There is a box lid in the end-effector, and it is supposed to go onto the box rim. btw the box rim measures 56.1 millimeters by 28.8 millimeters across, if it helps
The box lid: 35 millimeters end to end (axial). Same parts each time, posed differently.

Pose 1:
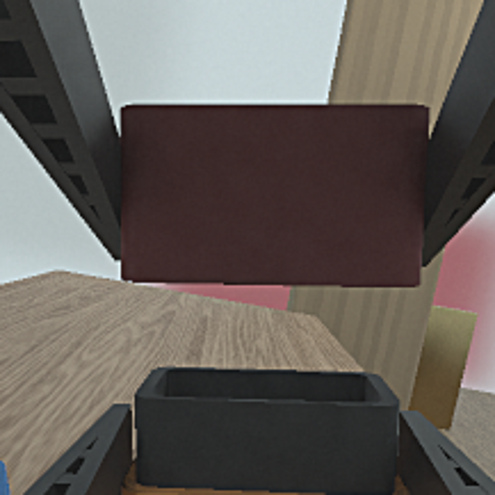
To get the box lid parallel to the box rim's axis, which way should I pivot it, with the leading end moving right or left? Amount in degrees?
0°

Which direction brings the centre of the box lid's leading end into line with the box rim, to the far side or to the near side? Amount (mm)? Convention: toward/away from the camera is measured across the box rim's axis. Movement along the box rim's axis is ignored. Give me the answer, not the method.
0.0 mm

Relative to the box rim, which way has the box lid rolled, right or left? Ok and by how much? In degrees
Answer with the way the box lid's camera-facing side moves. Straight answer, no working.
0°

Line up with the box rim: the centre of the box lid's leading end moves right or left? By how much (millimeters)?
0.0 mm

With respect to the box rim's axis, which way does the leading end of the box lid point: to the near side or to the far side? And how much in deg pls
0°

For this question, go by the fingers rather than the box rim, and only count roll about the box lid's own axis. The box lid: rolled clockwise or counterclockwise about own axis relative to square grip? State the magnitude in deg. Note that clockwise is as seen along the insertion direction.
0°
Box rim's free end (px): (265, 383)
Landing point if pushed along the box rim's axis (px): (265, 383)
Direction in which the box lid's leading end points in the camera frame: [-0.01, 0.99, 0.13]

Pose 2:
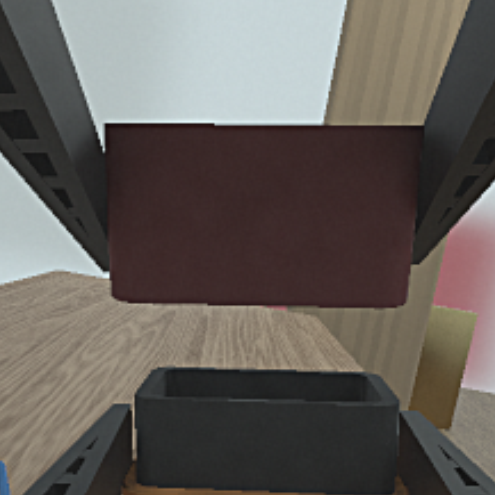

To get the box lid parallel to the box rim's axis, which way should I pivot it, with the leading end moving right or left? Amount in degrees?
0°

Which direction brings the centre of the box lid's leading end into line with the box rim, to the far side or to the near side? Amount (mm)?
0.1 mm to the near side

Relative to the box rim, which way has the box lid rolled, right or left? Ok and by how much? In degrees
2° right

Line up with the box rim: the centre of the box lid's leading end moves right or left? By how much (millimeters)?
2.5 mm right

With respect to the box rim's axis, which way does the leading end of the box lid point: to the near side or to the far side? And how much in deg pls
9° to the far side

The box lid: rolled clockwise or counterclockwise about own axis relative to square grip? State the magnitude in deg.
0°
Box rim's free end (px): (265, 383)
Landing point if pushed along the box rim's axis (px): (254, 383)
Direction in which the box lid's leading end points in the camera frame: [-0.01, 0.96, 0.28]
